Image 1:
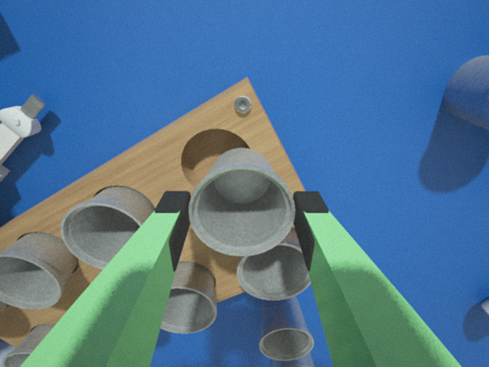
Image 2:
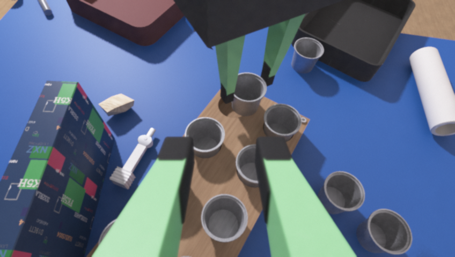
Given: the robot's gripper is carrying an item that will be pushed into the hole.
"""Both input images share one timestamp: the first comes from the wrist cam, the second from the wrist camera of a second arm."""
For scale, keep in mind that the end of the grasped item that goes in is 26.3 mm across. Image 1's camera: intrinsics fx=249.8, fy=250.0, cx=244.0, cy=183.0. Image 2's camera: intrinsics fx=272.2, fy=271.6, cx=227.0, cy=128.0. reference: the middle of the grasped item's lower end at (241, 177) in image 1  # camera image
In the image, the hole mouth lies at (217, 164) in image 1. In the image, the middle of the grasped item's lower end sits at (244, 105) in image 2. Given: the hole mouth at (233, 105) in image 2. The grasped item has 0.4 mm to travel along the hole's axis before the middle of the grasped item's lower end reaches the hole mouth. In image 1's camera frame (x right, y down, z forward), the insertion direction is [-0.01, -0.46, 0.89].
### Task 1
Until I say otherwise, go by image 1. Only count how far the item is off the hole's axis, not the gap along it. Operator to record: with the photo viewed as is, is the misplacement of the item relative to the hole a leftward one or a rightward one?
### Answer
Rightward
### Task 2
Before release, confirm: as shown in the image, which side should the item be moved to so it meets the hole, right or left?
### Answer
Left
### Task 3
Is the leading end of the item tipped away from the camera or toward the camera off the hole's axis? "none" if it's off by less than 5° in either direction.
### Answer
none
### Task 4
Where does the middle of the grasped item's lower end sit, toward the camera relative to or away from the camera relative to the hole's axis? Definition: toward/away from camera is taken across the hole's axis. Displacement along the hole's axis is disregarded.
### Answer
away
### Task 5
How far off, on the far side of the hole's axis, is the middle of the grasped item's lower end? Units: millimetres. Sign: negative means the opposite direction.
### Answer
+4.5
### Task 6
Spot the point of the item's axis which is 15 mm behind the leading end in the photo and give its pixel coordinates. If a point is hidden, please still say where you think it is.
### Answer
(241, 194)
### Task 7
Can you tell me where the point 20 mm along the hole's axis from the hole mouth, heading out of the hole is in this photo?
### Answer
(212, 187)
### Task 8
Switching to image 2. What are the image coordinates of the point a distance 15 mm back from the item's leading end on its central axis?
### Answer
(246, 96)
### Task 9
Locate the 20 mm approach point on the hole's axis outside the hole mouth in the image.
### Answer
(234, 92)
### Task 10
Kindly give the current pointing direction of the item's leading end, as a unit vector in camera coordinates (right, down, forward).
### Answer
[-0.04, 0.52, 0.85]
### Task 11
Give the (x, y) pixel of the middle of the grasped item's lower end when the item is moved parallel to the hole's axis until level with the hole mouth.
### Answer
(244, 105)
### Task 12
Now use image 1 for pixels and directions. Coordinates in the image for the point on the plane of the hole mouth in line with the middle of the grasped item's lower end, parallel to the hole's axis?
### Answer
(241, 177)
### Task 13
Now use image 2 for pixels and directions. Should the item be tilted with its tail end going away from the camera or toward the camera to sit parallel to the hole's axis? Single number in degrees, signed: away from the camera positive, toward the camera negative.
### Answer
-0.9
